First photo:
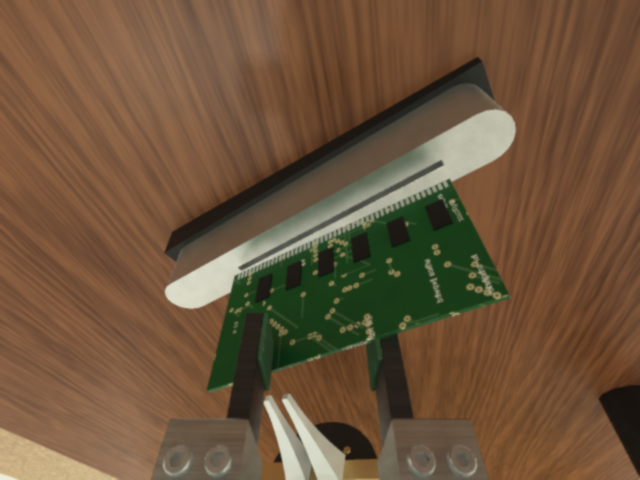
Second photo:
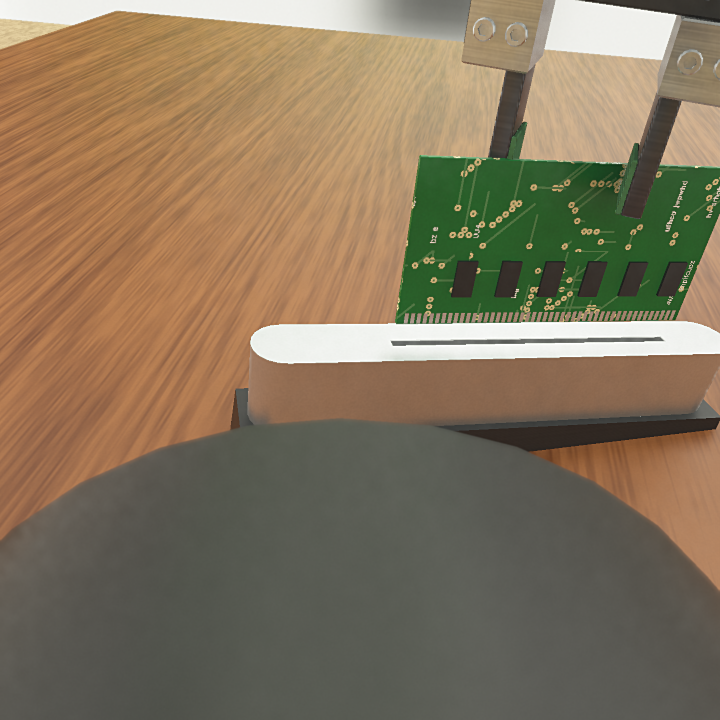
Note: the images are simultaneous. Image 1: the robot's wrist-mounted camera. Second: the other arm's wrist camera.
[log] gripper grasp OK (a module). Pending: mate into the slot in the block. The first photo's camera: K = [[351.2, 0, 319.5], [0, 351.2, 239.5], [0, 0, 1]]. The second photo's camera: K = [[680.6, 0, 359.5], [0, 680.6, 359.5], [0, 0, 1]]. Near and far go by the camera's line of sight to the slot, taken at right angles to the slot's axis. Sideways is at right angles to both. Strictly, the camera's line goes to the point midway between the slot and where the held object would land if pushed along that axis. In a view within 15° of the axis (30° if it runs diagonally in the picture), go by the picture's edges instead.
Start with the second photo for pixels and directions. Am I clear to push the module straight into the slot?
Not yet. Twist the module 2 deg counterclockwise, as seen from its back end. Then guide it straight in.

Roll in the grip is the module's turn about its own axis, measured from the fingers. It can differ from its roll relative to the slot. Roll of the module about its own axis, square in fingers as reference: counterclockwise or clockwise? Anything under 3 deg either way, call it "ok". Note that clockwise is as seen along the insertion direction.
Counterclockwise
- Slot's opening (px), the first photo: (329, 222)
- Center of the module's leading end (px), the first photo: (330, 233)
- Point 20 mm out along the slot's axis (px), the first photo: (332, 255)
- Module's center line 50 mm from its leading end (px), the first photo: (334, 345)
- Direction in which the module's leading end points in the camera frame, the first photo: [0.00, -0.67, 0.75]
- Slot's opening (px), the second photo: (534, 340)
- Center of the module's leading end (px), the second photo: (540, 321)
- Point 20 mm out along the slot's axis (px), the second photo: (552, 287)
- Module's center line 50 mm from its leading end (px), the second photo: (584, 169)
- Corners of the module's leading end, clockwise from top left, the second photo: (402, 322), (666, 318), (668, 320), (403, 324)
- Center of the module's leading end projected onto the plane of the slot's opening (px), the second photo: (534, 340)
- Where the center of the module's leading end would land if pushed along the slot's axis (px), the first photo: (329, 222)

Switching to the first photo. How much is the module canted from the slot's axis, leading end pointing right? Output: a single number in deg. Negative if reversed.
+2

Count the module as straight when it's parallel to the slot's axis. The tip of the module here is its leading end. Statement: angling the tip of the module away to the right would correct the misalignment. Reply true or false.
false

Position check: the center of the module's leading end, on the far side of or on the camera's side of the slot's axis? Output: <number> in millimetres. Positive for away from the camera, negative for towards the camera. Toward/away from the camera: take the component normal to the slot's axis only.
0
